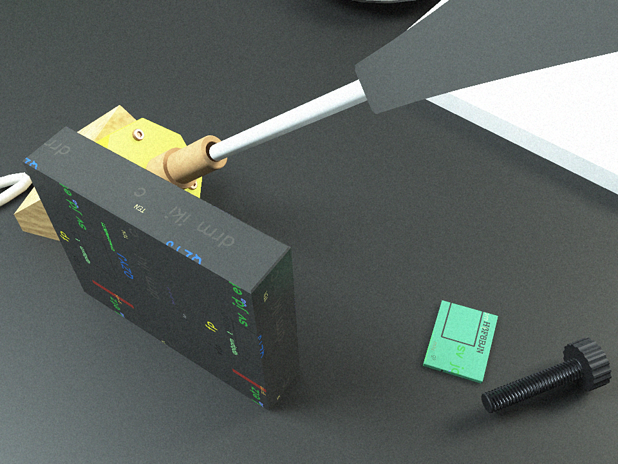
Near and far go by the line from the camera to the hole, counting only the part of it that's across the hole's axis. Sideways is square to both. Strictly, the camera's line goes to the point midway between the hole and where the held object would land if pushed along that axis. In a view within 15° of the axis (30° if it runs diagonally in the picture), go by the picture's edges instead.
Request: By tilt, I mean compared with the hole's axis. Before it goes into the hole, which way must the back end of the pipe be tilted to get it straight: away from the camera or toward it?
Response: The back end must be tilted 12° away from the camera.
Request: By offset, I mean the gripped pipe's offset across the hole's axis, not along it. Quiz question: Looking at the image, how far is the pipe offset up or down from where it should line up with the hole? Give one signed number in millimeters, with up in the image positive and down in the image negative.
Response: -1 mm
